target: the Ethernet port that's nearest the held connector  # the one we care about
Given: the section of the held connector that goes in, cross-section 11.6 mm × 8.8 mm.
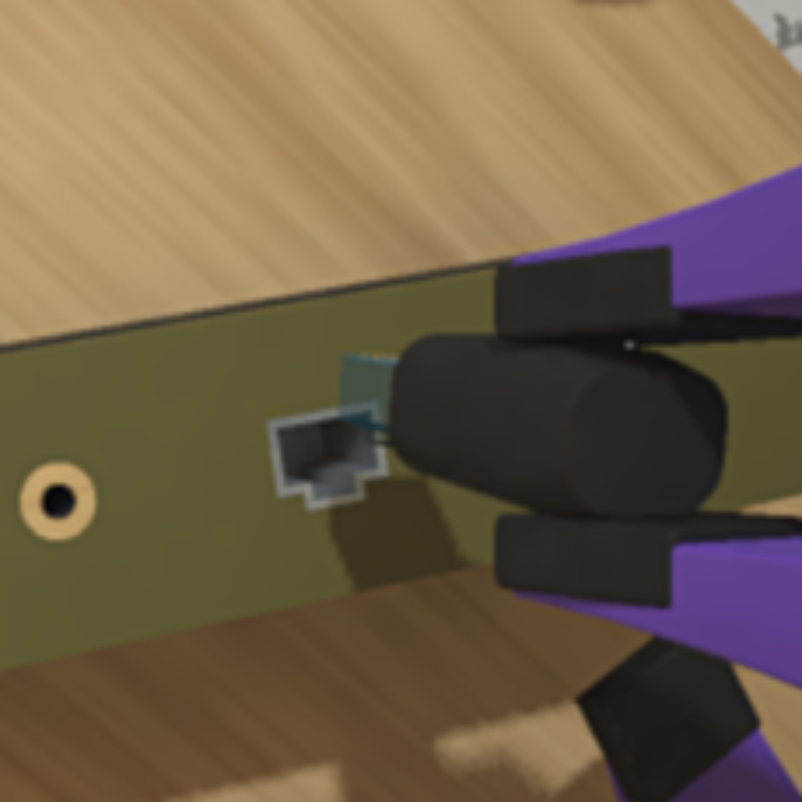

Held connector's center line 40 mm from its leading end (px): (634, 439)
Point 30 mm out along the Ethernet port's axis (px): (463, 468)
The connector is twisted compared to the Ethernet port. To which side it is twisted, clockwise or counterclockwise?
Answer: Clockwise
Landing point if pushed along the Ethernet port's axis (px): (316, 385)
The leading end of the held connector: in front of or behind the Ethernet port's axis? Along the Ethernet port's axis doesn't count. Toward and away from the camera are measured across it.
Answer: In front
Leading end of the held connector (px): (391, 388)
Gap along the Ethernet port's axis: 18 mm
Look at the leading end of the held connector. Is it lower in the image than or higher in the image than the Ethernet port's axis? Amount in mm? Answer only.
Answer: Higher, 7 mm
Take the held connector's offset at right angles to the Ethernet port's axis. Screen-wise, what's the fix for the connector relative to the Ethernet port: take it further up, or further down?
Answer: Take it further down on the screen.
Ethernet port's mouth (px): (328, 448)
